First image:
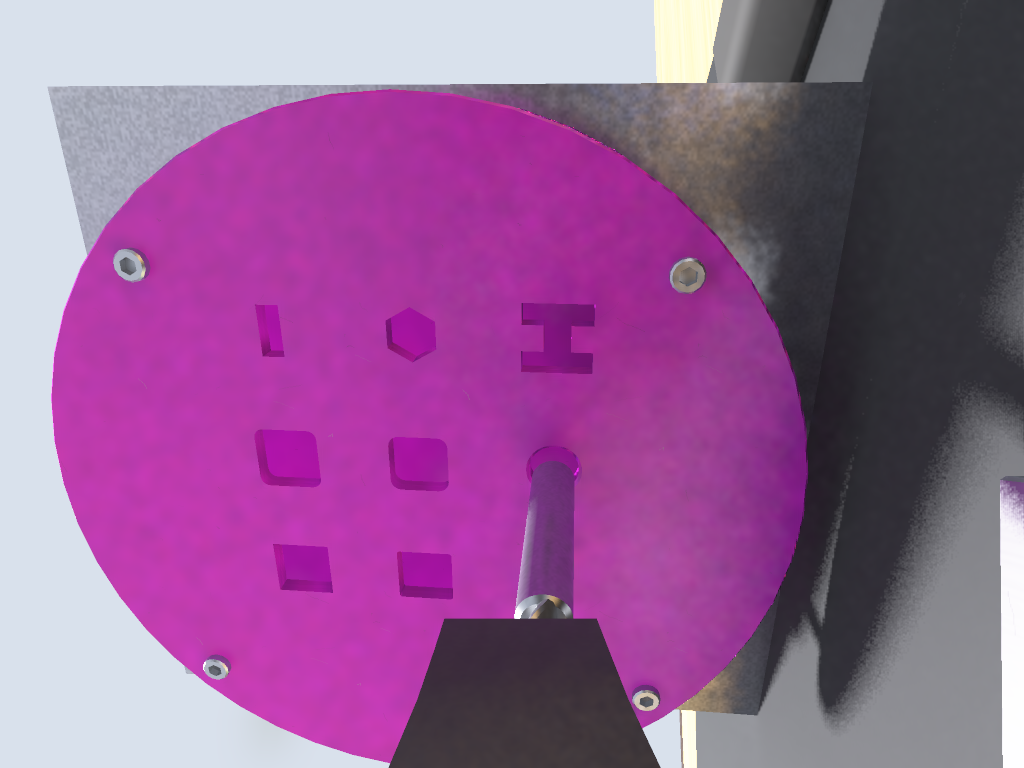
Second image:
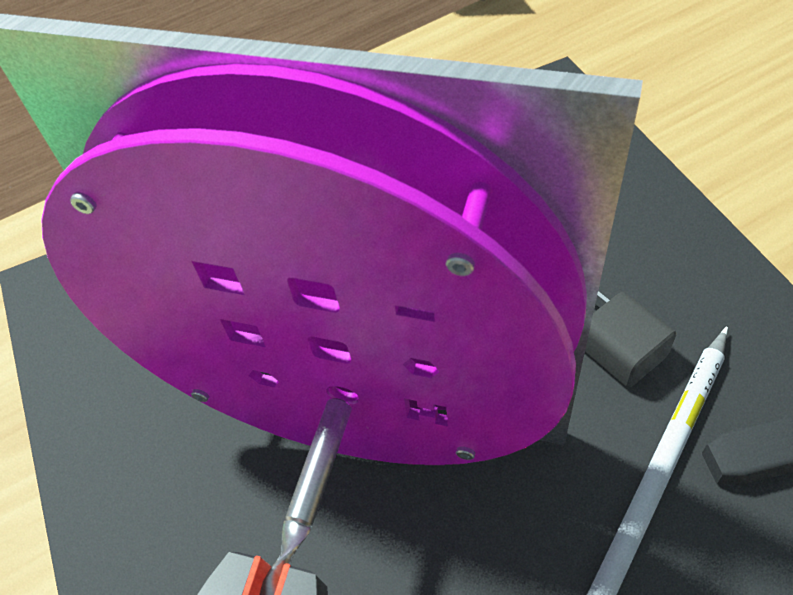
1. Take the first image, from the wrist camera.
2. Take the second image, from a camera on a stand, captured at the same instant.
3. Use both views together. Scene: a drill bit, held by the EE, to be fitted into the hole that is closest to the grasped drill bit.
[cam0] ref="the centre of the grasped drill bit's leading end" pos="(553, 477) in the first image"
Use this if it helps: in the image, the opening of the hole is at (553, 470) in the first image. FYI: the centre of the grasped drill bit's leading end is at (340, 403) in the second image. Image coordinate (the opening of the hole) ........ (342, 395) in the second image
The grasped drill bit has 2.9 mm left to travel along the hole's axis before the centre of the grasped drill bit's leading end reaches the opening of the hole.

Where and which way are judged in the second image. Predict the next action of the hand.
It's lined up and straight, so slide it straight in.
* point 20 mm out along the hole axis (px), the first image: (550, 529)
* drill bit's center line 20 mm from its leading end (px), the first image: (549, 539)
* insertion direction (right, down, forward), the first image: [0.09, -0.37, 0.93]
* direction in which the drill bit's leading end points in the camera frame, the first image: [0.09, -0.37, 0.92]
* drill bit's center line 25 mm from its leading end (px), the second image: (313, 478)
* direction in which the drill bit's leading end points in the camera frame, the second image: [0.27, -0.80, 0.54]
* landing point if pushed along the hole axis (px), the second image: (343, 395)
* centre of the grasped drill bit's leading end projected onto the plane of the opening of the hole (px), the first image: (553, 470)
